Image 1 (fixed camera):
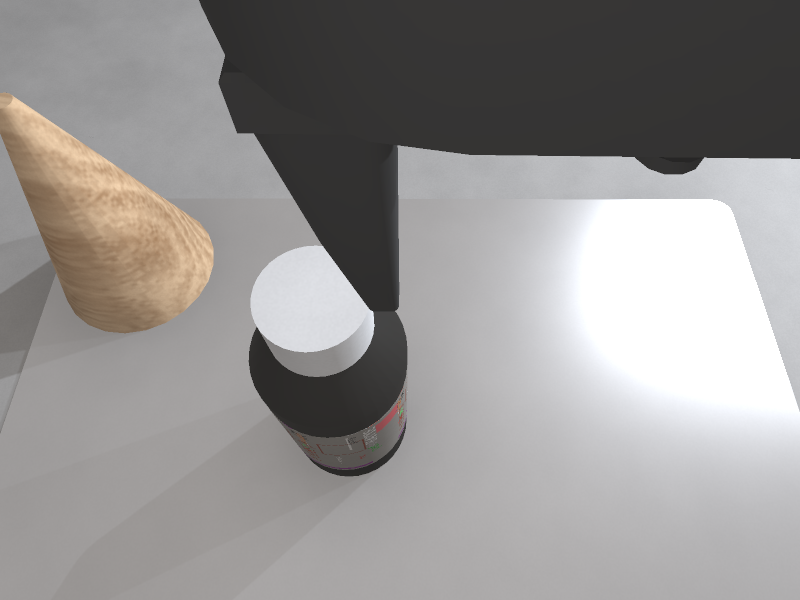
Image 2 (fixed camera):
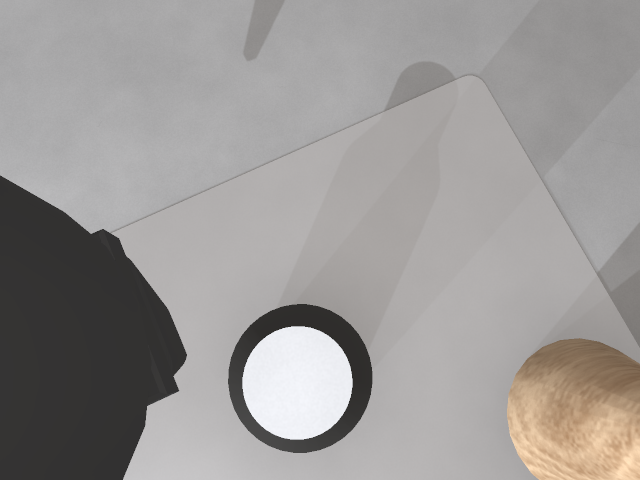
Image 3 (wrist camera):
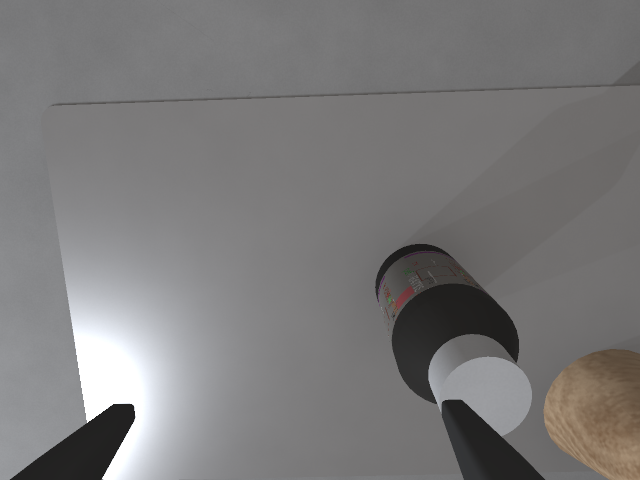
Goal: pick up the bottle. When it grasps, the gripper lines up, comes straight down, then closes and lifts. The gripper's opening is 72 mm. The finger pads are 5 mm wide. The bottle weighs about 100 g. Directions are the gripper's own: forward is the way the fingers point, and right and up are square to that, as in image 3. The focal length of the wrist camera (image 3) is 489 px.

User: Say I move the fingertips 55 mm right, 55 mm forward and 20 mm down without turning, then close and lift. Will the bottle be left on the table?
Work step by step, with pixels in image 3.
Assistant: Open fingertips: (354, 373) and (560, 371)
Their height above the table: 86 mm
Way in: clear.
The fingers overlap it by 23 mm from their tips.
Width at the pads: 33 mm
Once gripped, the pads press on it about 30° from head-on.
Weight: about 100 g
Center of mass: (439, 321), 3 mm horizontally from the middle of where it's gripped
The pads can hold that.
Answer: No.

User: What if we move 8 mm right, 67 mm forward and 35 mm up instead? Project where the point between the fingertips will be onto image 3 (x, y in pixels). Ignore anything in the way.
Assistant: (320, 213)

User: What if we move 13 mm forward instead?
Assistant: (291, 382)

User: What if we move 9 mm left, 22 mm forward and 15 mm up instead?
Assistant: (258, 316)

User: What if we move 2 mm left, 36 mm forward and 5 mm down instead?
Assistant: (290, 360)

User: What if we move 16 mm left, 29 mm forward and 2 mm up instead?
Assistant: (241, 347)

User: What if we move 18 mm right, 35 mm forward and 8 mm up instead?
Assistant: (355, 318)
